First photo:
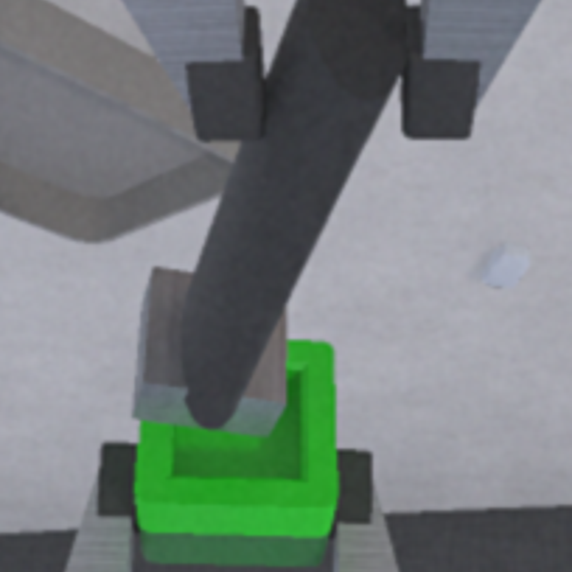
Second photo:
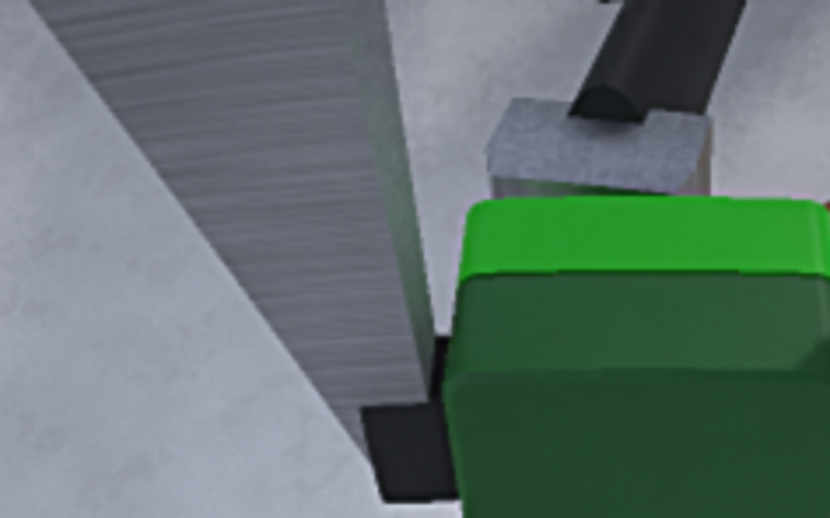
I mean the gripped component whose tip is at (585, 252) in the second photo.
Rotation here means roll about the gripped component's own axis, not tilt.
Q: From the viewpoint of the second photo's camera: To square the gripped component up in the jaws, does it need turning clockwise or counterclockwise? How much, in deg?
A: 0 deg

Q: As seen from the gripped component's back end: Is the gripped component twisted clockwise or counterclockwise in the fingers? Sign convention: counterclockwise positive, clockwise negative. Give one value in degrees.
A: 0
